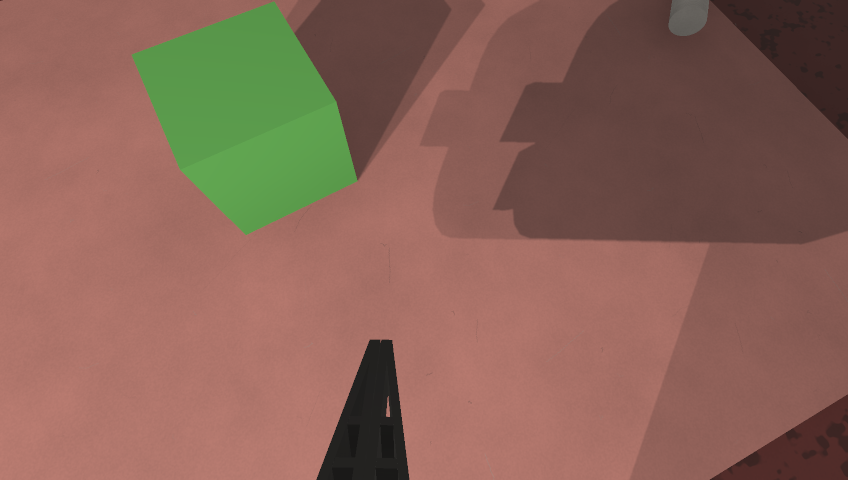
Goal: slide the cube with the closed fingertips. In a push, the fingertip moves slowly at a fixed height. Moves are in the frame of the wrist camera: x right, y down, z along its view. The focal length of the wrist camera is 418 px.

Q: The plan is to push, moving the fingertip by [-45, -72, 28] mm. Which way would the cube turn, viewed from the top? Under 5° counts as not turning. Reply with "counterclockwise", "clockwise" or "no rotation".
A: no rotation
